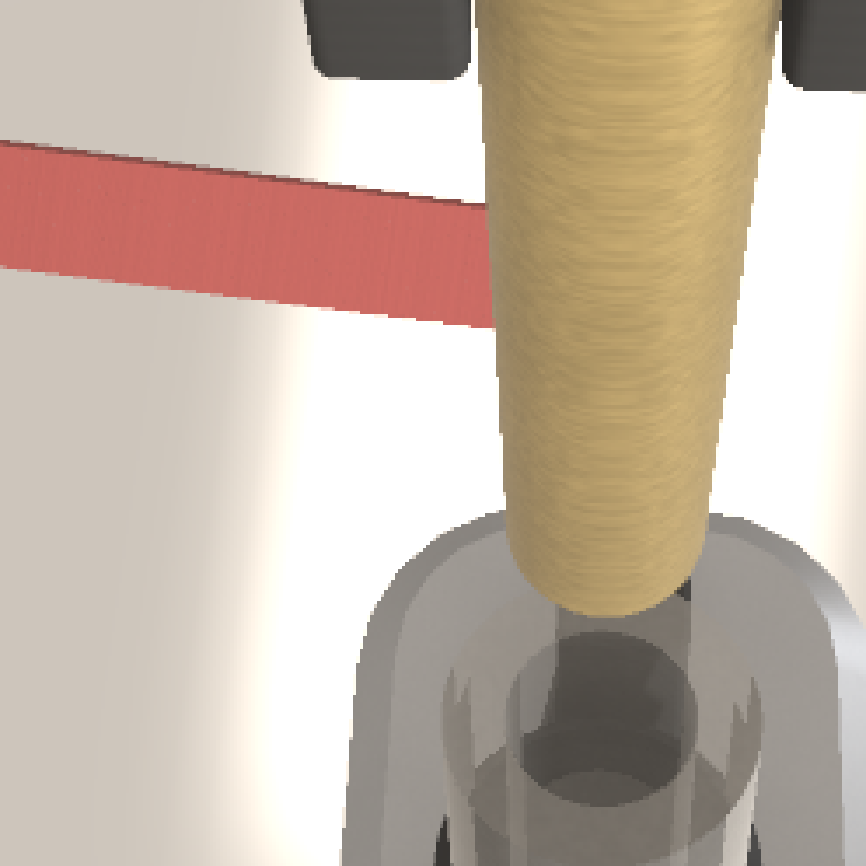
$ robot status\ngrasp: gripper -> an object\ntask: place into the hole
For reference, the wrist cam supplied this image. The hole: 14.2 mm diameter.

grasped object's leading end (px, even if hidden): (605, 527)
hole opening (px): (601, 716)
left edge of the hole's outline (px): (504, 713)
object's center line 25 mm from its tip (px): (611, 378)
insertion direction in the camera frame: [0.00, 0.66, 0.76]
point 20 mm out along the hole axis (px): (605, 571)

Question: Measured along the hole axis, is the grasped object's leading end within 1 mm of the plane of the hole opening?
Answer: no
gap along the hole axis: 22 mm
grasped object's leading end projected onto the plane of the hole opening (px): (601, 692)

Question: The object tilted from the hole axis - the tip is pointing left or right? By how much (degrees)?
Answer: 0°

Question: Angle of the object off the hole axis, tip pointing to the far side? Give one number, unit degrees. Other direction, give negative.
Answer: 12

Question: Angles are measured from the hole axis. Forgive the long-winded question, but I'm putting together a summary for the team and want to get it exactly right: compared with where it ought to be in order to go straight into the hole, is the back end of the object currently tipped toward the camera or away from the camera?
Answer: Toward

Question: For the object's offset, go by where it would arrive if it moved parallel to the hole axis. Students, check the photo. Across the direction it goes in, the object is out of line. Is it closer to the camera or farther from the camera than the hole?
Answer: Farther

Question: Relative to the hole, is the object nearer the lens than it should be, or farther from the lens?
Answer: Farther
